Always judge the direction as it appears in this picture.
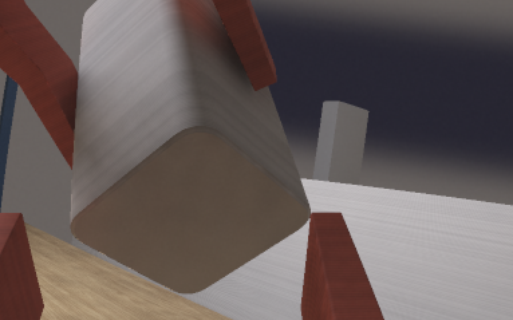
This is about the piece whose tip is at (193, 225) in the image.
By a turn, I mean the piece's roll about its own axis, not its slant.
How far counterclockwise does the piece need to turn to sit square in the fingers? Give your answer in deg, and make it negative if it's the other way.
-16
